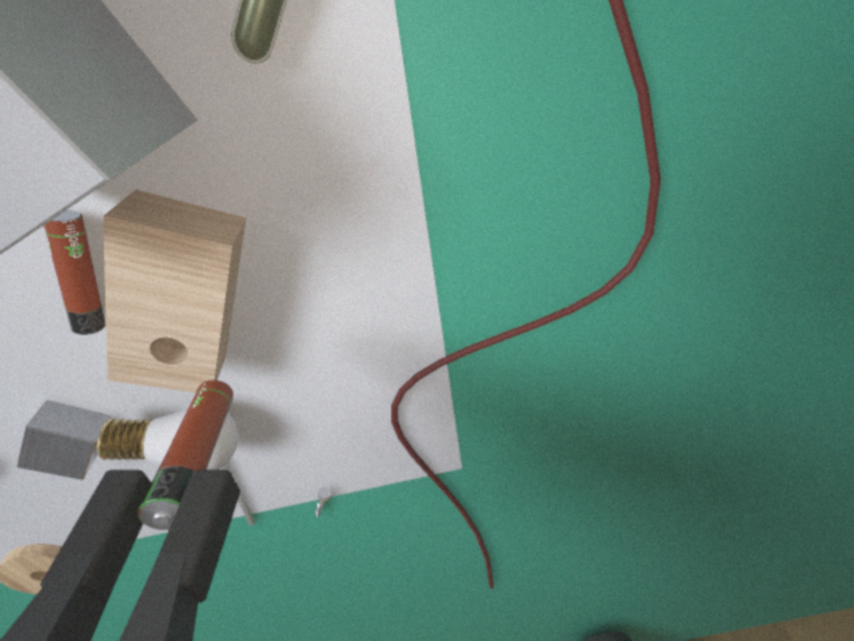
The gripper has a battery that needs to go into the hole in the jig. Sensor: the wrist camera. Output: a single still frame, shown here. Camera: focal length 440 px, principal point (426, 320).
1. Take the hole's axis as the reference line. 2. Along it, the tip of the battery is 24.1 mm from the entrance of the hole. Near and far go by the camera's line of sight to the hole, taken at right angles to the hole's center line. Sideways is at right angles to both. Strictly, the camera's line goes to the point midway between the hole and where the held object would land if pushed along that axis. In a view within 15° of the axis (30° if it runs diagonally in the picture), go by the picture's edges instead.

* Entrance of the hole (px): (169, 351)
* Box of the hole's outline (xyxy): [149, 337, 187, 364]
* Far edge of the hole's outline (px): (164, 363)
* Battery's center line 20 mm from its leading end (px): (196, 439)
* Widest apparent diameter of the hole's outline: 39 px
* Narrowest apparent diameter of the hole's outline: 26 px
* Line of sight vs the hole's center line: 42 degrees
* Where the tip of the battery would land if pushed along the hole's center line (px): (232, 345)
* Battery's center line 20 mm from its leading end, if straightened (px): (198, 443)

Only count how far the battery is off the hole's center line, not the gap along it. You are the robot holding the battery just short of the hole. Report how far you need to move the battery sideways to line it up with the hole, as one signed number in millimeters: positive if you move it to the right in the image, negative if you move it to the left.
-18 mm

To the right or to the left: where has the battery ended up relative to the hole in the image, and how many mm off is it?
To the right, 18 mm

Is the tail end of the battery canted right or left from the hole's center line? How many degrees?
3 degrees left

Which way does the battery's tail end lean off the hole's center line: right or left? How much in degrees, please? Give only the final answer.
3 degrees left

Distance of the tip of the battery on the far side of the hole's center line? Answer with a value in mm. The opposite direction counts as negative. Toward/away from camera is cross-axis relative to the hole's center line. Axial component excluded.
-11

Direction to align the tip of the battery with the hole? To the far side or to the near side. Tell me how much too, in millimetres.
11 mm to the far side

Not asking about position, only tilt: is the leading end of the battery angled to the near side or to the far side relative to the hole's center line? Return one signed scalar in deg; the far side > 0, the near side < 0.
4
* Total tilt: 5 degrees
